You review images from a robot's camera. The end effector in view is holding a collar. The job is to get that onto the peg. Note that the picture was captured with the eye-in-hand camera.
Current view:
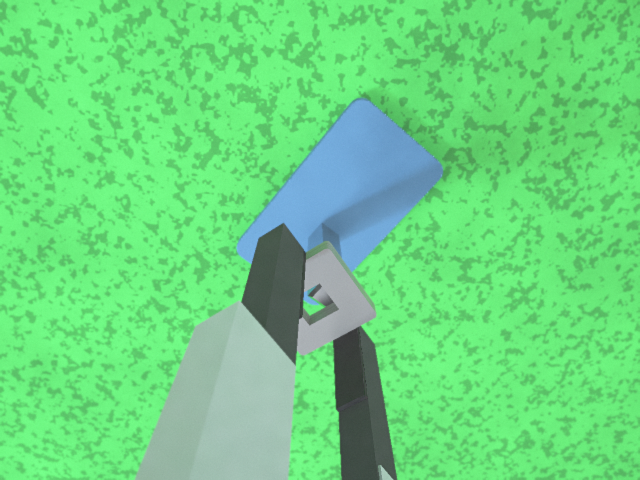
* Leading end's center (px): (314, 295)
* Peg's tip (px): (327, 295)
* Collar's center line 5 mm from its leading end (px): (314, 302)
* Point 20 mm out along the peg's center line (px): (328, 323)
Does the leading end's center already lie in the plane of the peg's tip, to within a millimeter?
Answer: Yes
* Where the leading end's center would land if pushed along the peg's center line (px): (314, 294)
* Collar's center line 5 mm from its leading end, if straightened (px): (314, 301)
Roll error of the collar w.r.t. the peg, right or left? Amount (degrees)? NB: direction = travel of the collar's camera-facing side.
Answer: Right, 17 degrees
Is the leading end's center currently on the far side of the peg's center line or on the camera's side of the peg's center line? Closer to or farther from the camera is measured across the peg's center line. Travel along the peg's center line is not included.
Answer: Camera's side
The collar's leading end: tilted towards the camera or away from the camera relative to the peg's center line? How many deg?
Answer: Towards, 1 degree
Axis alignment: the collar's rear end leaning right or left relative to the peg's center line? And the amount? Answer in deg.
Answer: Left, 1 degree
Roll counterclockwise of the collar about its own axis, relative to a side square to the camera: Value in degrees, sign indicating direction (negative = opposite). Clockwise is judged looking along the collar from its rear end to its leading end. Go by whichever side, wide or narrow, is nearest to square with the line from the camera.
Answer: +34
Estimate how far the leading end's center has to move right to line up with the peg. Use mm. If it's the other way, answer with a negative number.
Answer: +5.0
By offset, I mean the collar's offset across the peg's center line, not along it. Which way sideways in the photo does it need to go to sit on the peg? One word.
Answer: right
